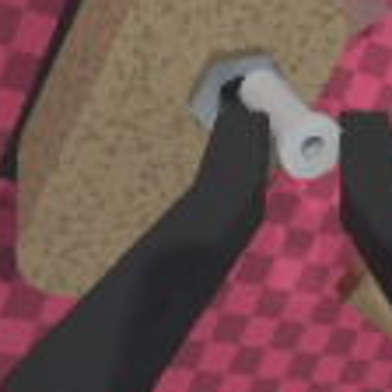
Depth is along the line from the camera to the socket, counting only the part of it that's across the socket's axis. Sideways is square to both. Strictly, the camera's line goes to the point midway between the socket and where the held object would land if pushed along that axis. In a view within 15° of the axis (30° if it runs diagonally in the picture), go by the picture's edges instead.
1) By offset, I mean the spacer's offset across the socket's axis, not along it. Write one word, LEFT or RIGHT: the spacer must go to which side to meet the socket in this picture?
LEFT
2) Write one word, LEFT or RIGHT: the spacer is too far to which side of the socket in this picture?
RIGHT
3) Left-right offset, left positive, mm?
-4.3 mm
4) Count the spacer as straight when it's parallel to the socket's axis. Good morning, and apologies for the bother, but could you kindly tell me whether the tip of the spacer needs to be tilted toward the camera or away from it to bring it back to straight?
Toward
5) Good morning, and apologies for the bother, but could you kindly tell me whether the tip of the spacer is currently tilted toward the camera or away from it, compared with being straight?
Away
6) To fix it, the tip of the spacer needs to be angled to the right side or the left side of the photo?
It needs to be angled to the right side.
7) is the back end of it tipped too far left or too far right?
right
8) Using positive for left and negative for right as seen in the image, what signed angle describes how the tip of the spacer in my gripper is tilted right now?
7°
